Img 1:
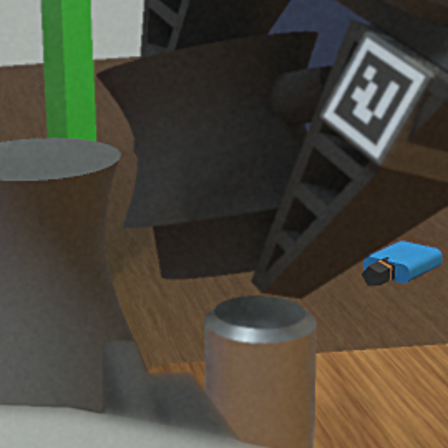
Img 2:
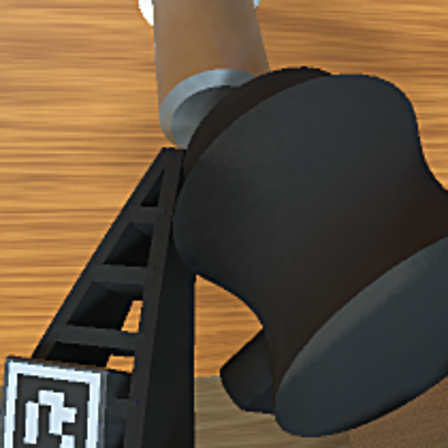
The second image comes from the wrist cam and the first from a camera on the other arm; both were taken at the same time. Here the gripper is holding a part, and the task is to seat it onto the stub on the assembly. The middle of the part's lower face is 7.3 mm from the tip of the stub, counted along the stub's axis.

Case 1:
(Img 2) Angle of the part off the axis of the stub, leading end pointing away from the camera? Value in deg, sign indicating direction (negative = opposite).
+1
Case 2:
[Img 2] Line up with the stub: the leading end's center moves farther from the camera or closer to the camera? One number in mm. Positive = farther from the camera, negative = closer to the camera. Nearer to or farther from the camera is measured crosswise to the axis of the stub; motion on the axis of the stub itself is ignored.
-0.5
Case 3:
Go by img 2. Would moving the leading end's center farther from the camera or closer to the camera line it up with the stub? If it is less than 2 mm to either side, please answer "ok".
ok
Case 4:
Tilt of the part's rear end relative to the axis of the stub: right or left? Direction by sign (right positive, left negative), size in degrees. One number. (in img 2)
+17
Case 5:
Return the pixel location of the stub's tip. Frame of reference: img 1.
(259, 311)
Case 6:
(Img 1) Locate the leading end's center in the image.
(241, 265)
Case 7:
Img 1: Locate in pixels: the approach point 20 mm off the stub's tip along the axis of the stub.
(259, 217)
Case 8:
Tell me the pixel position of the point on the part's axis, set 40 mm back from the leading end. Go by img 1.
(208, 75)
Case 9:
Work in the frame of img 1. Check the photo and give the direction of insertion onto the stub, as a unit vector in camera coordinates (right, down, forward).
[0.07, 0.96, 0.26]
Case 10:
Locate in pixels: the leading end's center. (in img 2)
(270, 145)
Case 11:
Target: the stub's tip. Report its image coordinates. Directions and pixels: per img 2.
(220, 123)
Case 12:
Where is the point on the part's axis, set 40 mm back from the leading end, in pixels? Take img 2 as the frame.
(400, 317)
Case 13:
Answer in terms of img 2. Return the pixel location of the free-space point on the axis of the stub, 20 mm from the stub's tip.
(236, 210)
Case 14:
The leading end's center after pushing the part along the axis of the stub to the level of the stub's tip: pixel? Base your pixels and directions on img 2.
(263, 116)
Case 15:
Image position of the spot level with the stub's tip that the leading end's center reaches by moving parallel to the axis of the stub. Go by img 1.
(241, 298)
